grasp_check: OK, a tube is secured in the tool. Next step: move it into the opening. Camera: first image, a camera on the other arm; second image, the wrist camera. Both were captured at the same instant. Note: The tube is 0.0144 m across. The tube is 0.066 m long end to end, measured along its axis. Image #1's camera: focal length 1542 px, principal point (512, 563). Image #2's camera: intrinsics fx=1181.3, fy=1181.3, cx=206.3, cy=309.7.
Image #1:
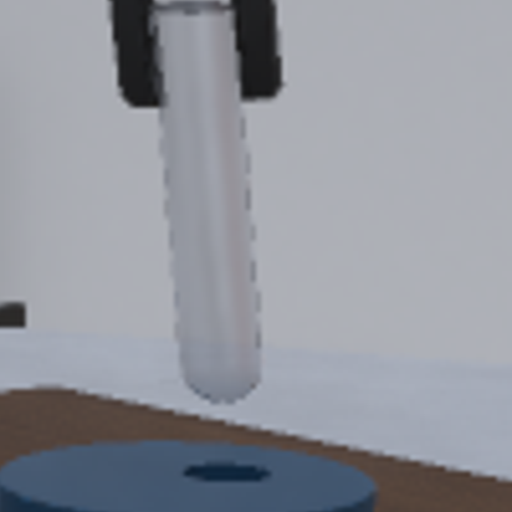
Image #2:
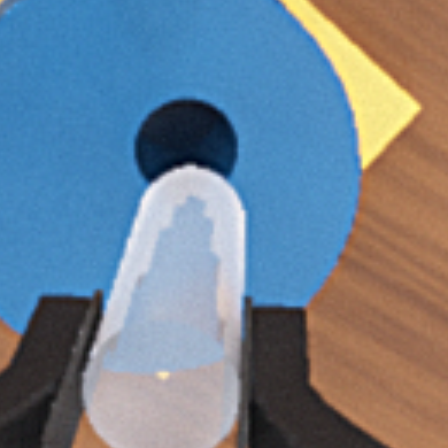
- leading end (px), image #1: (224, 401)
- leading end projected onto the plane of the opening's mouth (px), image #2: (187, 178)
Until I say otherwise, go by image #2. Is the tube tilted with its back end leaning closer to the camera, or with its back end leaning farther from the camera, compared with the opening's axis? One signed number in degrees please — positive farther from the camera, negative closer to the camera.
-5
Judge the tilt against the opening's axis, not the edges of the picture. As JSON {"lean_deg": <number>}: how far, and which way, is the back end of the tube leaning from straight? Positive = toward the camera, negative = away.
{"lean_deg": 5}
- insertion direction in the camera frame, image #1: [-0.07, 0.96, 0.25]
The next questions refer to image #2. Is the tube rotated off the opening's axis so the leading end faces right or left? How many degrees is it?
right, 6°
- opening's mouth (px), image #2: (186, 149)
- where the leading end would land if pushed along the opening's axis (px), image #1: (222, 478)
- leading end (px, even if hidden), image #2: (193, 206)
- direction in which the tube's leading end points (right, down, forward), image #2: [0.03, -0.34, 0.94]
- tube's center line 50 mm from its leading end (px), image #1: (201, 107)
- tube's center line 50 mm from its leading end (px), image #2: (172, 330)
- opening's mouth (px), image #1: (227, 472)
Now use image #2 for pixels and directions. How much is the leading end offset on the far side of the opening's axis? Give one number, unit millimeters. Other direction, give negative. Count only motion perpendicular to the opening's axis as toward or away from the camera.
+4.5
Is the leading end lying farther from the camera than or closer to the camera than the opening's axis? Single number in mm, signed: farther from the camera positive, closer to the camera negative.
+4.5
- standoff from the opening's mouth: 13.7 mm
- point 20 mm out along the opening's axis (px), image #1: (229, 362)
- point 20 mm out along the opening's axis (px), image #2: (195, 189)
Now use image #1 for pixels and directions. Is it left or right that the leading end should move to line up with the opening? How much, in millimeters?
right, 0.8 mm
